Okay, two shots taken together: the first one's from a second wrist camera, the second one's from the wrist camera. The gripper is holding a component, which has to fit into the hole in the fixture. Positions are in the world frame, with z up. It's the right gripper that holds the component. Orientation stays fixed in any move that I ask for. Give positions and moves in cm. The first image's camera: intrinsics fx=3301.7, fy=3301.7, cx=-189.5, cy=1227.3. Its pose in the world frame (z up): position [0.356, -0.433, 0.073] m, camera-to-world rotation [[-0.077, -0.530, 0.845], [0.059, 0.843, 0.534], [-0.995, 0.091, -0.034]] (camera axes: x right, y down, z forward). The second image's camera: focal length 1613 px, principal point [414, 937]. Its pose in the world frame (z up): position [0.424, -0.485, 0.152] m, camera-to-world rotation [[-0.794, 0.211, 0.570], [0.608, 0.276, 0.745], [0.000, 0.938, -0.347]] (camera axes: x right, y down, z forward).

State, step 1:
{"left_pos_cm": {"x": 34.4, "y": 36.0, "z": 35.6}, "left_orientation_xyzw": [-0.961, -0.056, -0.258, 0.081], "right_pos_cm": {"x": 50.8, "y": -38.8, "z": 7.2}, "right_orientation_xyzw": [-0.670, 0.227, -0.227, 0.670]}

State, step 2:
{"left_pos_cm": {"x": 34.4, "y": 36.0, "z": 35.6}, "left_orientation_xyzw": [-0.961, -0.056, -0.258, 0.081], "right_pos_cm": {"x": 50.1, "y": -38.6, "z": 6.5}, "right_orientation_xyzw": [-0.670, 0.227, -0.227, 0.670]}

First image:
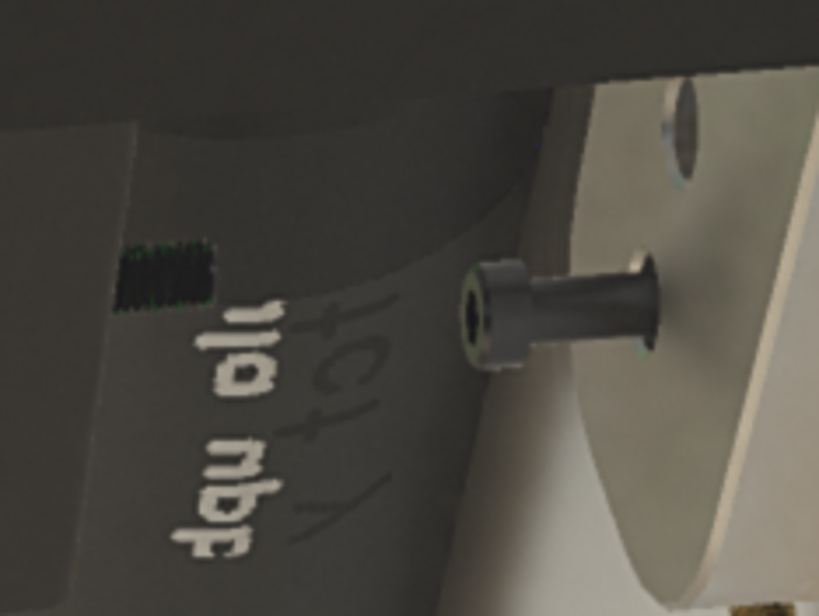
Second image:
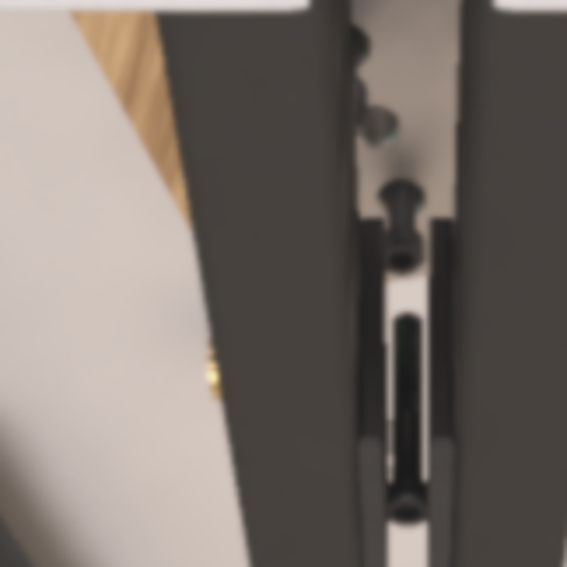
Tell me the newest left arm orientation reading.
[-0.961, -0.056, -0.258, 0.081]

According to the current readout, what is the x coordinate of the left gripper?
34.4 cm

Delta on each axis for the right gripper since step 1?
{"x": -0.7, "y": 0.2, "z": -0.7}
